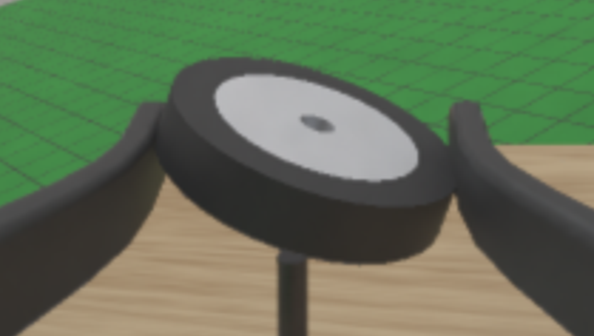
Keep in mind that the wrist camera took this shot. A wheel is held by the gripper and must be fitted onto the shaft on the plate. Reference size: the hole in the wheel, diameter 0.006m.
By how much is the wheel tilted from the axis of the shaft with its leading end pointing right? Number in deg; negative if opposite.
-18

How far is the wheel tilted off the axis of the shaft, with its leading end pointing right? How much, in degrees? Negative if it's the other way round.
-18

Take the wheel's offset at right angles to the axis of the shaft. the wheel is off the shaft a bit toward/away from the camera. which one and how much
toward, 2.3 mm

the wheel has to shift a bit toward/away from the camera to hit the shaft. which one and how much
away, 2.3 mm

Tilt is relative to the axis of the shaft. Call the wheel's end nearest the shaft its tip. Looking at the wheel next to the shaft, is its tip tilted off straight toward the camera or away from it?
Its tip is tilted off away from the camera.

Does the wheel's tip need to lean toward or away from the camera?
It needs to lean toward the camera.
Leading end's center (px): (298, 179)
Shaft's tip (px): (292, 255)
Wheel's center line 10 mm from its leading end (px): (317, 125)
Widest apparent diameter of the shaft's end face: 32 px
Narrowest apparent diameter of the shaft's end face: 16 px
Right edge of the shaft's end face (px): (308, 255)
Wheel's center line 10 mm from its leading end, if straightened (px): (298, 121)
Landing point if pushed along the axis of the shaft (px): (299, 262)
